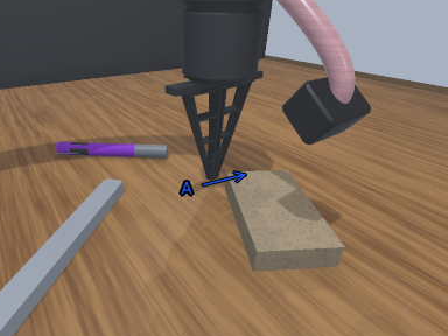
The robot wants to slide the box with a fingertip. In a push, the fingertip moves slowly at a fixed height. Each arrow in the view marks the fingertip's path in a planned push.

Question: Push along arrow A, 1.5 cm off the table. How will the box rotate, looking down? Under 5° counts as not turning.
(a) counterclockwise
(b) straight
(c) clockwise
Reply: c
